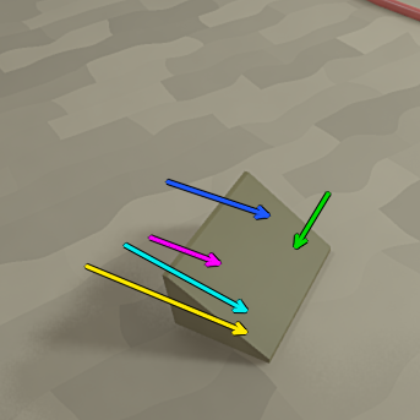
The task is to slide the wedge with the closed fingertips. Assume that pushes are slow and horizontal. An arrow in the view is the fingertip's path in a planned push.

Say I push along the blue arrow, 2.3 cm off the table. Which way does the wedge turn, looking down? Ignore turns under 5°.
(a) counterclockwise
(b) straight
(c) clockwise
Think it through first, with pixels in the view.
The push goes from (167, 181) to (267, 215).
In the view, it goes mostly right.
The center of mass is at (244, 264). Projected to the push's height, it's at (242, 241).
The push's line passes above the center of mass.
Pushing right, above the center of mass, turns it clockwise.
Answer: c
